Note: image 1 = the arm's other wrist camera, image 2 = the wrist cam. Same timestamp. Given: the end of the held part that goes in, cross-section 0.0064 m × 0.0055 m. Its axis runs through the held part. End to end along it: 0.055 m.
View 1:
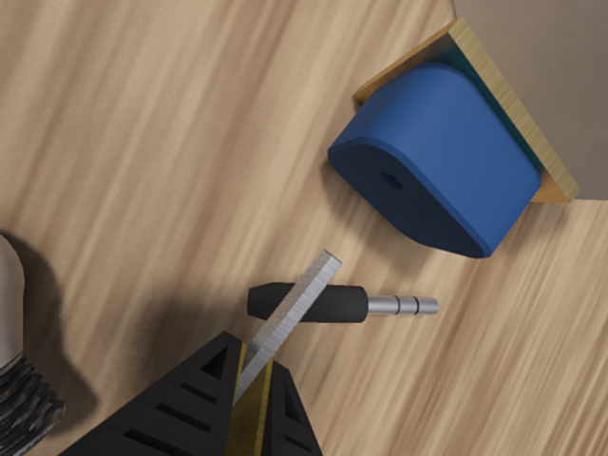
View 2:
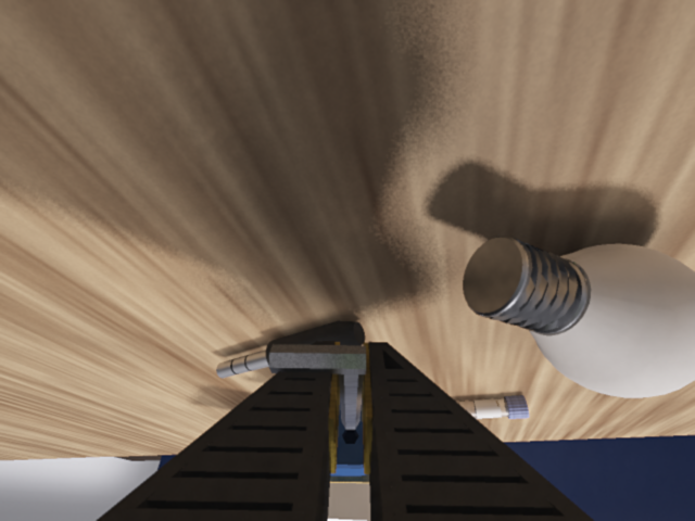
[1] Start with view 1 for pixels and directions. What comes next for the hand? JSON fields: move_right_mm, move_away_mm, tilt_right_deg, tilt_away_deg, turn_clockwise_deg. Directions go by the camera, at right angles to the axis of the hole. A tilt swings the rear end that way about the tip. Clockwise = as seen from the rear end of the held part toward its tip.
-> {"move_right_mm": 0.0, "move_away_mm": 0.0, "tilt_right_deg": 0, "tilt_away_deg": 0, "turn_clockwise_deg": 0}
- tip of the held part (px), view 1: [333, 256]
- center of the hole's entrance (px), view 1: [390, 181]
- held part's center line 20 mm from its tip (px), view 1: [279, 326]
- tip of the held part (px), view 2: [350, 421]
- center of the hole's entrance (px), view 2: [350, 435]
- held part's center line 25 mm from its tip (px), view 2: [350, 397]
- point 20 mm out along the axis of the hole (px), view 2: [350, 422]
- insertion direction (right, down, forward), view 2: [0.00, 0.62, 0.79]
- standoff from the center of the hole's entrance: 22 mm
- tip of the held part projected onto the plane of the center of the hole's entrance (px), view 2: [350, 435]
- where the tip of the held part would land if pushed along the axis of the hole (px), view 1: [390, 181]
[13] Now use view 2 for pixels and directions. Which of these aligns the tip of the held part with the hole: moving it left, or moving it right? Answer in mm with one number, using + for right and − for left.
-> 0
